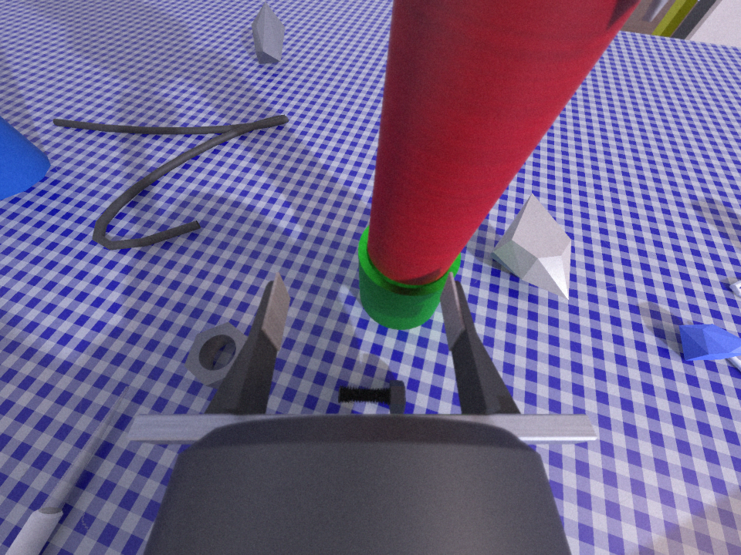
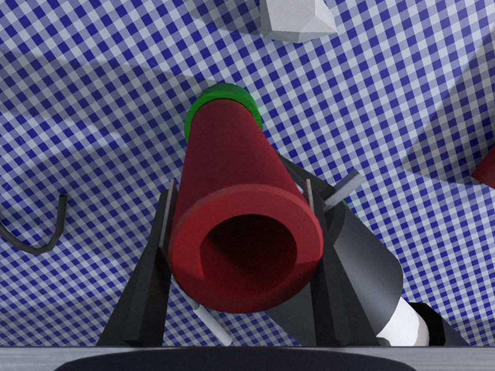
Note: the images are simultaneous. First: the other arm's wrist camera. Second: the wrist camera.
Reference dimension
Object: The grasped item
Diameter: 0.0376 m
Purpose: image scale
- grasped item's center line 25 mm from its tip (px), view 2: (226, 145)
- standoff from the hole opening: 3.4 mm
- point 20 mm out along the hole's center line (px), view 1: (416, 219)
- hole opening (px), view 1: (409, 249)
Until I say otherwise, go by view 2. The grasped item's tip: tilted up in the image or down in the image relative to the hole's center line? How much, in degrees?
1° up
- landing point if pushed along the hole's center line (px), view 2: (223, 131)
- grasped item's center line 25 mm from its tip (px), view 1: (424, 207)
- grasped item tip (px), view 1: (410, 245)
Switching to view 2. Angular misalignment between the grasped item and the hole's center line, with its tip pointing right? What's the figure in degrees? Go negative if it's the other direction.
-5
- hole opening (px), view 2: (223, 131)
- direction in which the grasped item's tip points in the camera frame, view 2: [-0.12, -0.40, 0.91]
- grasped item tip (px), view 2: (223, 133)
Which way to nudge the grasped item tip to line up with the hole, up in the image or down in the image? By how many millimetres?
0.1 mm up
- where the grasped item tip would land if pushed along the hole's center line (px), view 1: (409, 250)
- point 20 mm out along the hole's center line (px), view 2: (222, 140)
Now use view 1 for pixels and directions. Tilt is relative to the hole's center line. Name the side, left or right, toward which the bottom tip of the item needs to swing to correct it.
right
